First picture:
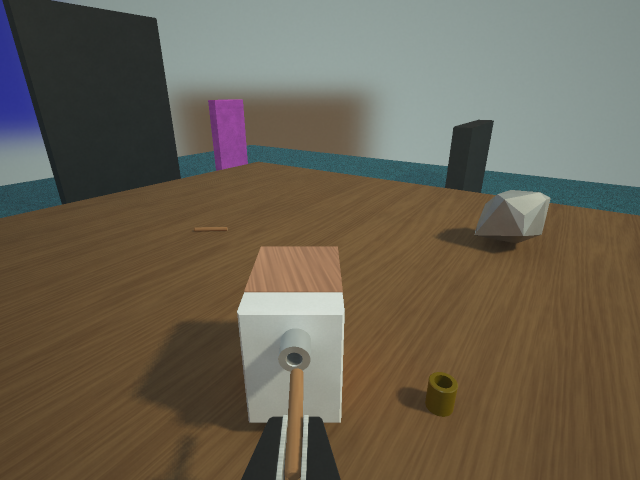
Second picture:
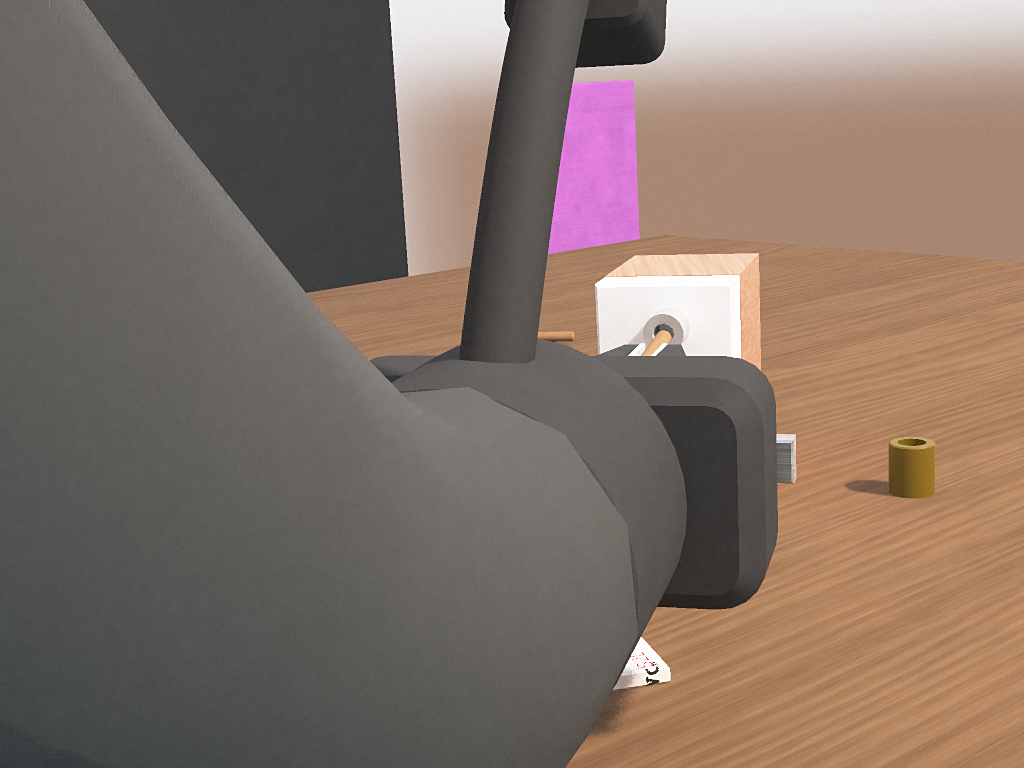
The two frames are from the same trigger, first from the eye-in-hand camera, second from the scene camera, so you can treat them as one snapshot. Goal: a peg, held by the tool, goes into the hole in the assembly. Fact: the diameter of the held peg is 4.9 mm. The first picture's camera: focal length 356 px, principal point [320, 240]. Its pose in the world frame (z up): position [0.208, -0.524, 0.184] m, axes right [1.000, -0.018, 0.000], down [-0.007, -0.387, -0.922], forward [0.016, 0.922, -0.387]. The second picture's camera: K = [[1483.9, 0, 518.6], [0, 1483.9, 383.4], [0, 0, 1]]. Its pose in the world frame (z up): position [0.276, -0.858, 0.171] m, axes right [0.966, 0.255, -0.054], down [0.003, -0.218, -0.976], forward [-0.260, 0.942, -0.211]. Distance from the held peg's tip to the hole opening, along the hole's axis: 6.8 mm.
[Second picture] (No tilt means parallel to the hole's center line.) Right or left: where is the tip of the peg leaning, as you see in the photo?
left
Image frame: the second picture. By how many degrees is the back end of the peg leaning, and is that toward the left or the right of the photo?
1.9°, toward the right.
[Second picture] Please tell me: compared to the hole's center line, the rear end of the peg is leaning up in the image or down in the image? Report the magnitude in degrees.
down, 1.0°
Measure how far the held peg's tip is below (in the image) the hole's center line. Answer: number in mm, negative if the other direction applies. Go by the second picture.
-0.1
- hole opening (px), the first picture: [294, 359]
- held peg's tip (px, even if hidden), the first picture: [296, 372]
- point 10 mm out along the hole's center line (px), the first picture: [292, 378]
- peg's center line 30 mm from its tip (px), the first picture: [294, 447]
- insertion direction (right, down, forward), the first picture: [0.00, -0.39, 0.92]
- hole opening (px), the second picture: [663, 334]
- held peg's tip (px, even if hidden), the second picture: [663, 338]
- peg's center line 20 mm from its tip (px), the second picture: [653, 352]
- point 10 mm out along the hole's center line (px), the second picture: [657, 340]
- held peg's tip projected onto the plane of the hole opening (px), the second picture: [667, 333]
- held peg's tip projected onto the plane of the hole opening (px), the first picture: [298, 359]
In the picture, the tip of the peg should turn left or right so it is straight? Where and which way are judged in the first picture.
right
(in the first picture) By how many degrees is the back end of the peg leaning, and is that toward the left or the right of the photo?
2.0°, toward the right.
